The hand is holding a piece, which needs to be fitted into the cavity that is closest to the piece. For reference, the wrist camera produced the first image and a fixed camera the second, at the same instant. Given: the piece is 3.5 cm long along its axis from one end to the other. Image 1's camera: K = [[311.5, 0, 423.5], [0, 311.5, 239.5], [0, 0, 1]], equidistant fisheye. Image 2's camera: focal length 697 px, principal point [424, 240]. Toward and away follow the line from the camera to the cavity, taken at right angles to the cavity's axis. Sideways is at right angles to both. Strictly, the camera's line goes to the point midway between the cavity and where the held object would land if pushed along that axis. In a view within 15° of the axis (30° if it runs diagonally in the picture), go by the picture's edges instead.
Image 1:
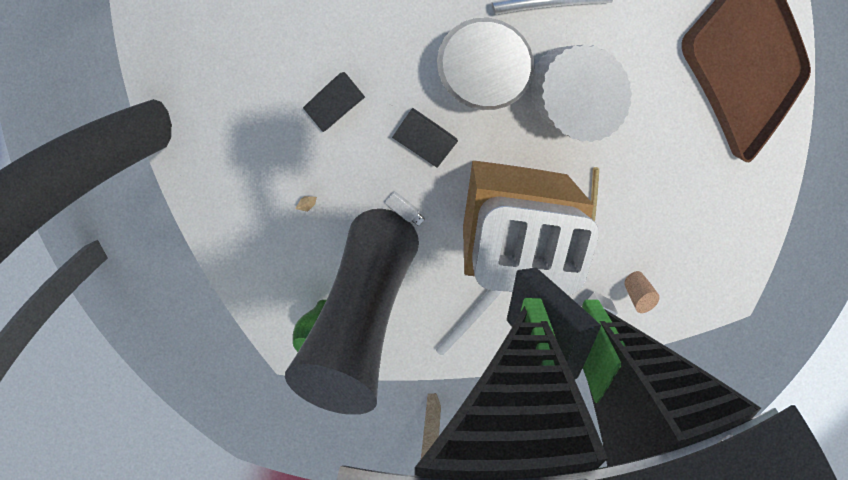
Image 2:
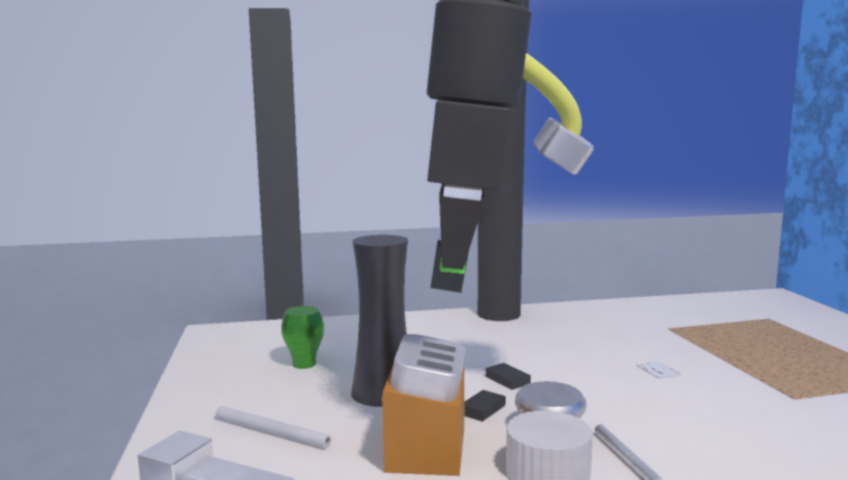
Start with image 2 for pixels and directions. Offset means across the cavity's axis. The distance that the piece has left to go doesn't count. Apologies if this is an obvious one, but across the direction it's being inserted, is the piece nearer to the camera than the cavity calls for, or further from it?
further
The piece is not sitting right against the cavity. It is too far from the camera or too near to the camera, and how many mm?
Too far from the camera, by 4 mm.
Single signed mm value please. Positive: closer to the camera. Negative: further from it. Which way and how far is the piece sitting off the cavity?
-4
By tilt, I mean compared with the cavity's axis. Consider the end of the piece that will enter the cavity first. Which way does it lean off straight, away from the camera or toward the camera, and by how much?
Away from the camera, 20°
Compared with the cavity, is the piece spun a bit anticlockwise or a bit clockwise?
anticlockwise
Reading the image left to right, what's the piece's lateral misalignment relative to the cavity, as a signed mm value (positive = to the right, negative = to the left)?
-3 mm
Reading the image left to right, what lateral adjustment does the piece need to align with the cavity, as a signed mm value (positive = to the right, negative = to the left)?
+3 mm
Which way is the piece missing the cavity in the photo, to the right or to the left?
It's missing it to the left.
